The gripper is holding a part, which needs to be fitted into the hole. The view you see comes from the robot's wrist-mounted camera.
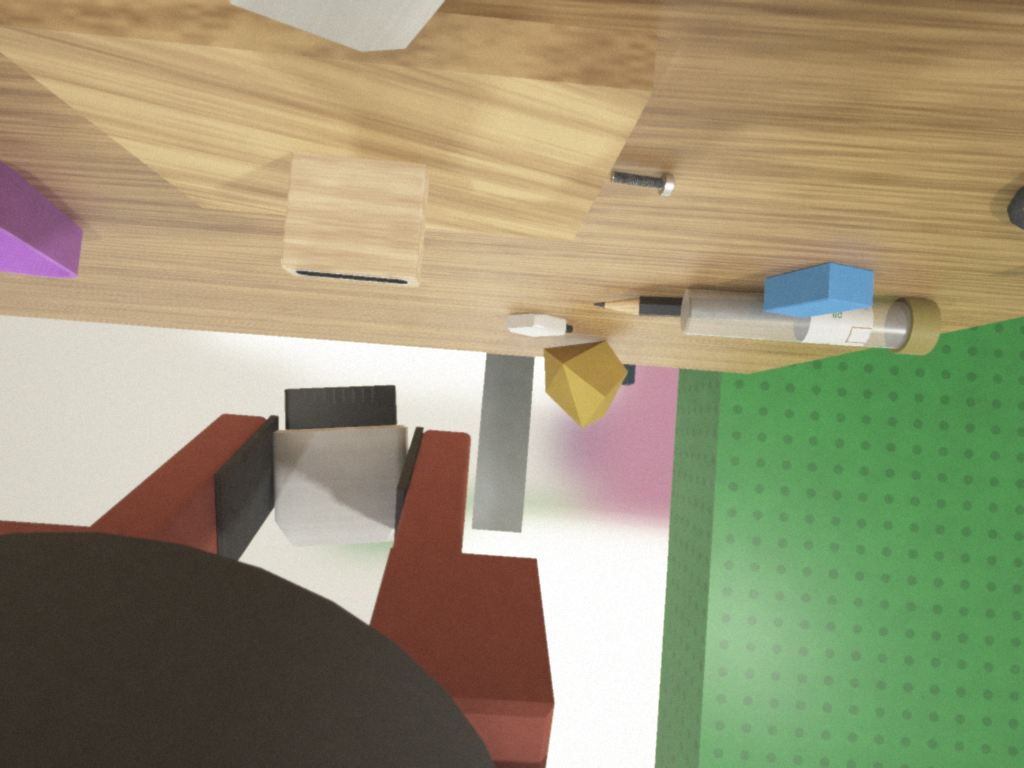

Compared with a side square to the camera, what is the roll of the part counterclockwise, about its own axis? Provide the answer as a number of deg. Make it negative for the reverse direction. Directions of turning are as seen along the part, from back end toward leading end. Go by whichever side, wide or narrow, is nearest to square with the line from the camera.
+11
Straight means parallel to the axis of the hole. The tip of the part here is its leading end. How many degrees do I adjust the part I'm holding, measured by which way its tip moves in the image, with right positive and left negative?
7°
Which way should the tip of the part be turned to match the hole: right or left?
Right
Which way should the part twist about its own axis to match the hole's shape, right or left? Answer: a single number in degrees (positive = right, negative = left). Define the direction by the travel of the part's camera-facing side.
0
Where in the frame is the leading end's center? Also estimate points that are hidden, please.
(340, 387)
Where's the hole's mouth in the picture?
(352, 277)
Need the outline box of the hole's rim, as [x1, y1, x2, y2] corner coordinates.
[295, 270, 408, 283]
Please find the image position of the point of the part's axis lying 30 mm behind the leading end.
(344, 514)
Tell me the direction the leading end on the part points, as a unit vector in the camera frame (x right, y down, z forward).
[-0.04, -1.00, 0.05]
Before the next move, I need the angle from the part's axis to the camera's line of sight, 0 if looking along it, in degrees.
87°
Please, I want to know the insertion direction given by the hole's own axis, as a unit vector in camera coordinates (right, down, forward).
[0.08, -0.99, 0.06]
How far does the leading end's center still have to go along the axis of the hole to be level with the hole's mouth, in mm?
26 mm
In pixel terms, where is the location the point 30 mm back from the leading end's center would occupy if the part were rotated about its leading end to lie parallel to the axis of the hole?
(328, 514)
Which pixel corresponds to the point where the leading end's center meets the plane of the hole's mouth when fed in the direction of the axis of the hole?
(351, 277)
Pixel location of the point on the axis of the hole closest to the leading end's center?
(341, 387)
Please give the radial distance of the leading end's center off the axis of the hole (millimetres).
1 mm
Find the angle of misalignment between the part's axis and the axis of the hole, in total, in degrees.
7°
